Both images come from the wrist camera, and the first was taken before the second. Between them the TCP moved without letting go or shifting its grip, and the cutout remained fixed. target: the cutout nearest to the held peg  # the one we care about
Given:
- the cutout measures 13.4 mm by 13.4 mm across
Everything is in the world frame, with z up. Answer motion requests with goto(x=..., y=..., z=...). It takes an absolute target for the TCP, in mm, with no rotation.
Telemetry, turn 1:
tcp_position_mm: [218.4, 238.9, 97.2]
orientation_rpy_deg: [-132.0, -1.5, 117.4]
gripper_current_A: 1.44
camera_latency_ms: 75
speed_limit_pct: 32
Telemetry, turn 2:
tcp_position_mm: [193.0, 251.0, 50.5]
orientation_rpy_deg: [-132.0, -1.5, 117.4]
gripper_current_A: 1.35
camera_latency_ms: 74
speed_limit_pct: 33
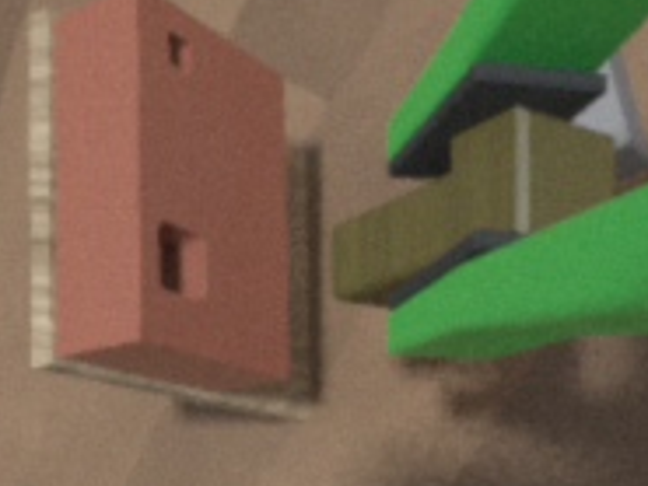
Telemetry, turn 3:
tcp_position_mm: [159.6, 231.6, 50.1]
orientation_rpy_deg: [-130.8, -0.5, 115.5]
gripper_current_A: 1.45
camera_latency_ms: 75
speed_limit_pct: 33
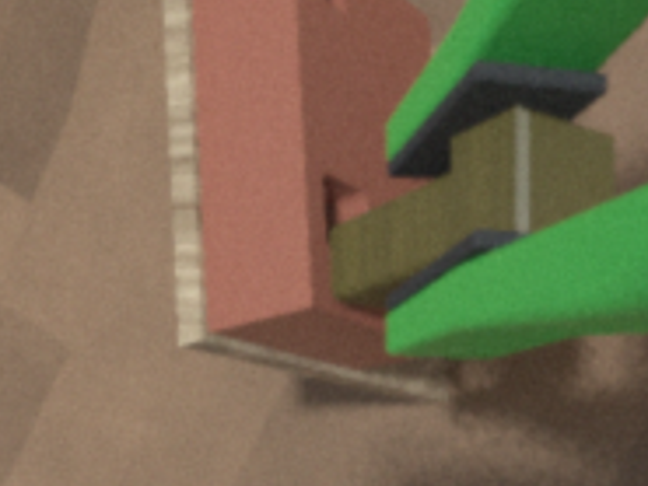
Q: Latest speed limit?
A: 33%

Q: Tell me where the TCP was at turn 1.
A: [218.4, 238.9, 97.2]

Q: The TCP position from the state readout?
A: [159.6, 231.6, 50.1]
